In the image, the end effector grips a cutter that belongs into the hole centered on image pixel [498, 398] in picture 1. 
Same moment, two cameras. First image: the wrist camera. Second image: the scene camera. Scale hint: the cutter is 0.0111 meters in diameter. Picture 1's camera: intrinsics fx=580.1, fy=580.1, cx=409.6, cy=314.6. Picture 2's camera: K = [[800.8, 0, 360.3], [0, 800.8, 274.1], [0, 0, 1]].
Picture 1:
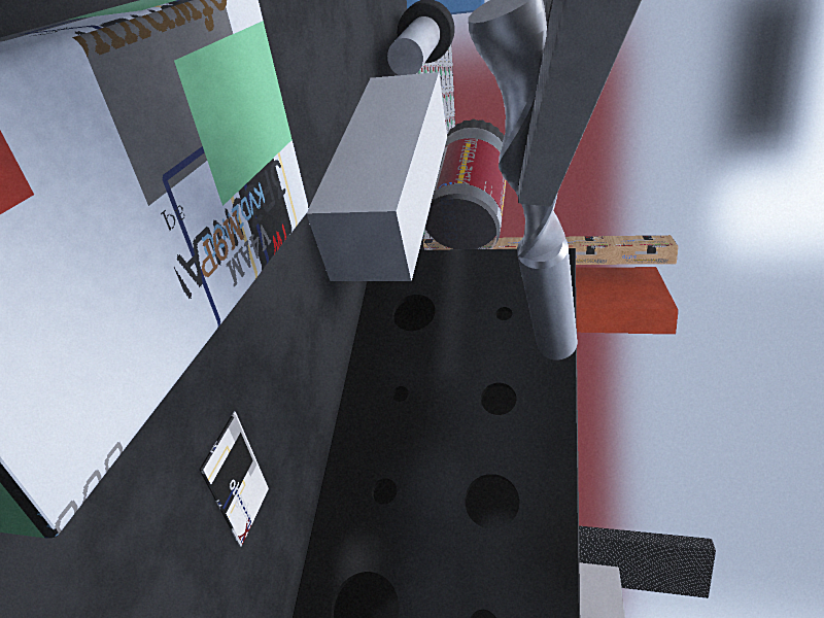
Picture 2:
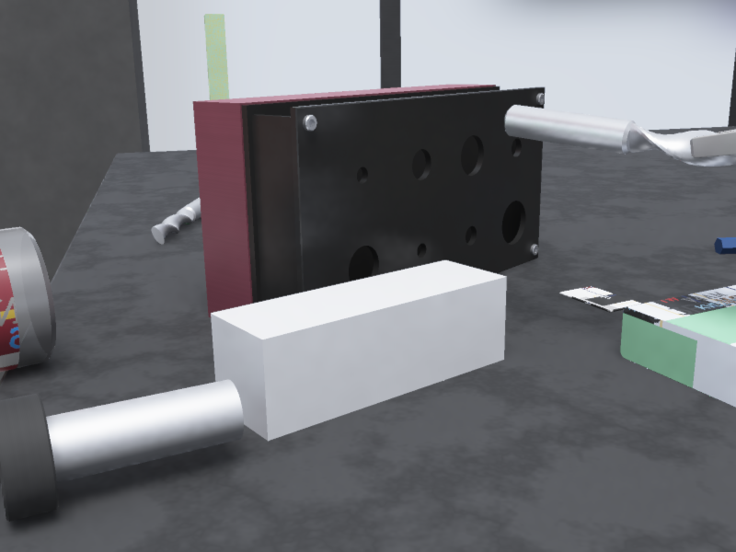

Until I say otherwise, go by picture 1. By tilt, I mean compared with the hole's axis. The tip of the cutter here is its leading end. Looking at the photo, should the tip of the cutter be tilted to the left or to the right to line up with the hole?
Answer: To the left.
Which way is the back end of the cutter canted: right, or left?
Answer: It's canted left.
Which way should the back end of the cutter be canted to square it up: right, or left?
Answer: It should be canted right.
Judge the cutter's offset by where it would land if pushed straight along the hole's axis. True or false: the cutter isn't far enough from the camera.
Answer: True
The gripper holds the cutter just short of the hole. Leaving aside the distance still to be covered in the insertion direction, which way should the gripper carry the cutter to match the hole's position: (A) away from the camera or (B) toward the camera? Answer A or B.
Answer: A
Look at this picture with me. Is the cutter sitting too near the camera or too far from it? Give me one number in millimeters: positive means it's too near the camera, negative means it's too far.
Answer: +2.5 mm
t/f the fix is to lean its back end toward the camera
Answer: false
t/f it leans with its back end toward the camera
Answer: true
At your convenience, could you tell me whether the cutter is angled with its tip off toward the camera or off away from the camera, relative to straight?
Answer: Away
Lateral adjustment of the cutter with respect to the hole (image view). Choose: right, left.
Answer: Left
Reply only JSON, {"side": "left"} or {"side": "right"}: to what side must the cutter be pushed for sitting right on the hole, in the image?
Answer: {"side": "left"}
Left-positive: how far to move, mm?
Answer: 19.0 mm
